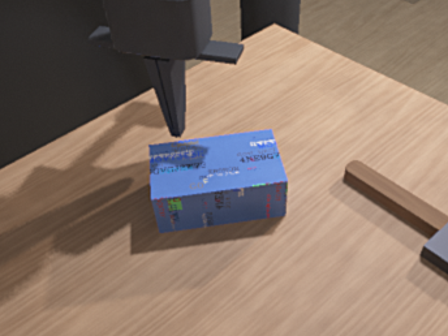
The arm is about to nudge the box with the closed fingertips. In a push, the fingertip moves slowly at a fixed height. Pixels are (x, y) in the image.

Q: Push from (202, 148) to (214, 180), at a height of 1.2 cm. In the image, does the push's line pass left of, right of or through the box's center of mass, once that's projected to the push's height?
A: Through it

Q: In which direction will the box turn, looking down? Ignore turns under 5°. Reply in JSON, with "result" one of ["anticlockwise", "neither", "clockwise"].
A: {"result": "neither"}
